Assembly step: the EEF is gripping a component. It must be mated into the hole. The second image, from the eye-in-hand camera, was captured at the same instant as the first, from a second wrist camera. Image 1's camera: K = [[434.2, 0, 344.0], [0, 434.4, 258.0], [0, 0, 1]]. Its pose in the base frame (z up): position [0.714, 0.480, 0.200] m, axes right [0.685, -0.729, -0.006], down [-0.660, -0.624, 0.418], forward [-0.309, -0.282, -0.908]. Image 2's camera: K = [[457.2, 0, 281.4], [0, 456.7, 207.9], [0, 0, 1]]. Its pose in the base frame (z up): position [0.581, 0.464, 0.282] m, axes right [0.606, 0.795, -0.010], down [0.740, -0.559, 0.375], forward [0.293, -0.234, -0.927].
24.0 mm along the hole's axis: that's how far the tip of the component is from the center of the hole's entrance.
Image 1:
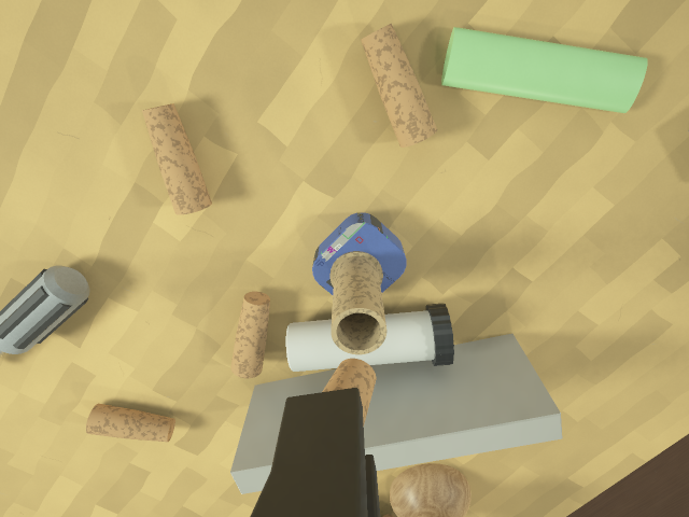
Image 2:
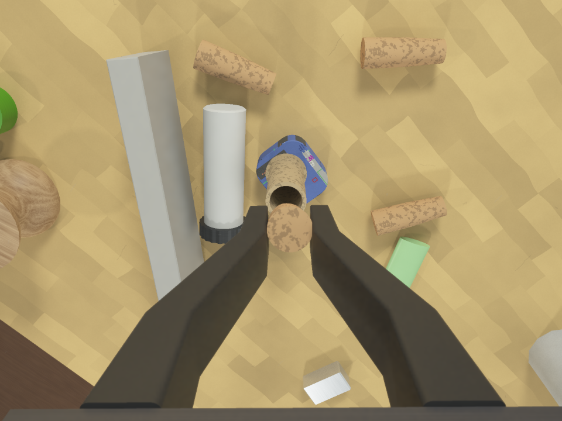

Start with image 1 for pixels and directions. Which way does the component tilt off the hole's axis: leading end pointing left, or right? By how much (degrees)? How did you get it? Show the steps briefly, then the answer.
Leading end at x=356, y=374
10 mm back along its center line: x=347, y=395
If it were straight, that would be at x=357, y=396
The difference has a component of 9.8 px left
At about 3.25 px/mm, that's 9.8 / 3.25 = 3.0 mm
Its tail end leans asin(3.0 / 10) = 17° that way, so its leading end points right
Final answer: 17° right
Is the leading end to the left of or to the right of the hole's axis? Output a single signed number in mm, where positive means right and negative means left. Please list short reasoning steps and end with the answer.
Leading end at x=356, y=374, hole at x=358, y=332
Gap along the axis ≈ 24.0 mm
Pushed straight in, it lands at x=355, y=332
Its miss has a component of 3.4 px left
Scale that way ≈ 2.65 px/mm
Offset = 3.4 / 2.65 = 1.3 mm
Final answer: -1.3
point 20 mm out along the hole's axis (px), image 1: x=360, y=366
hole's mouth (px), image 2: x=286, y=201
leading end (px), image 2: x=285, y=217
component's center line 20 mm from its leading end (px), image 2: x=287, y=222
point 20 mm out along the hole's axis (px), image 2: x=285, y=216
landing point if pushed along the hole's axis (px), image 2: x=285, y=198
